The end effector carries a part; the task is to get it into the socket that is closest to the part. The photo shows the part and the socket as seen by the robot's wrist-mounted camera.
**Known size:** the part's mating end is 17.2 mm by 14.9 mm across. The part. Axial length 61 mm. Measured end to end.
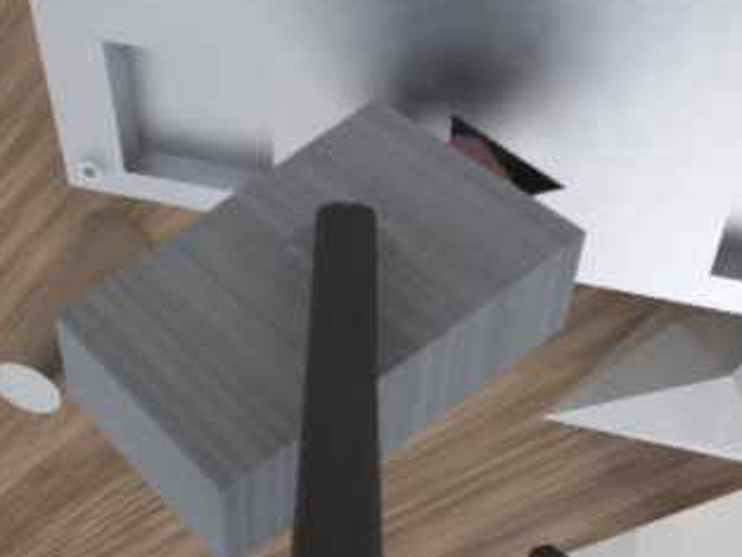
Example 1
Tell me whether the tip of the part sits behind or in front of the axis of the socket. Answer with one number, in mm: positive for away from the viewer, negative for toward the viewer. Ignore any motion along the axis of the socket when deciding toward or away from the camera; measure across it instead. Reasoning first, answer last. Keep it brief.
Tip at (495, 188), socket at (486, 174)
Gap along the axis ≈ 9.6 mm
Pushed straight in, it lands at (504, 146)
Its miss has a component of 31.4 px toward the viewer
Scale that way ≈ 5.03 px/mm
Offset = 31.4 / 5.03 = 6.2 mm
Final answer: -6.2
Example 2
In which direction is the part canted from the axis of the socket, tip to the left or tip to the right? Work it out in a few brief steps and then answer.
Tip at (495, 188)
50 mm back along its center line: (215, 383)
If it were straight, that would be at (426, 502)
The difference has a component of 237.9 px to the left
At about 9.13 px/mm, that's 237.9 / 9.13 = 26.1 mm
Its rear end leans asin(26.1 / 50) = 31° that way, so its tip points to the right
Final answer: right
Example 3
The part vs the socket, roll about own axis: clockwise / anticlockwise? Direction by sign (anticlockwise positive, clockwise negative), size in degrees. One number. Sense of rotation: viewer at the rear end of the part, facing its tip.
-1
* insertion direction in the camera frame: [0.25, -0.59, 0.77]
